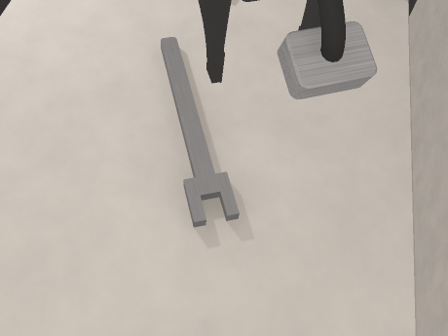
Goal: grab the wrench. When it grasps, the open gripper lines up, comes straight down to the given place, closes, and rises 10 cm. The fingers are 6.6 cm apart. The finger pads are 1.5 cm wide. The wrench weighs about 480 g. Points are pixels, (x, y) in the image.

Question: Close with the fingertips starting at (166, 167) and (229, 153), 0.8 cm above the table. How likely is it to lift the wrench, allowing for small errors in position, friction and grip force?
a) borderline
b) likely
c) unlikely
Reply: a
